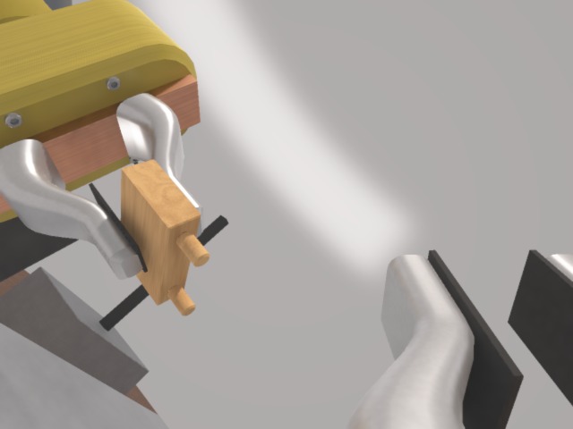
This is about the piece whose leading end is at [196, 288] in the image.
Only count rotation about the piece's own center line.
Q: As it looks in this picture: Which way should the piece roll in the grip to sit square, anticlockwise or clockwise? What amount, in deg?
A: Anticlockwise, 14 deg
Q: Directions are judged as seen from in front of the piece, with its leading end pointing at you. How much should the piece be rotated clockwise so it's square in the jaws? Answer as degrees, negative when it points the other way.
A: -14
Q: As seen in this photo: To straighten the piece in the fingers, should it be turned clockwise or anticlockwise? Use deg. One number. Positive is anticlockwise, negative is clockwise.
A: 14
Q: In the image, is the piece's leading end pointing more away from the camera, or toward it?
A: Toward
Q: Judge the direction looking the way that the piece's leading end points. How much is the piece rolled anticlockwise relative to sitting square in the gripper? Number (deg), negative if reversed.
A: 14
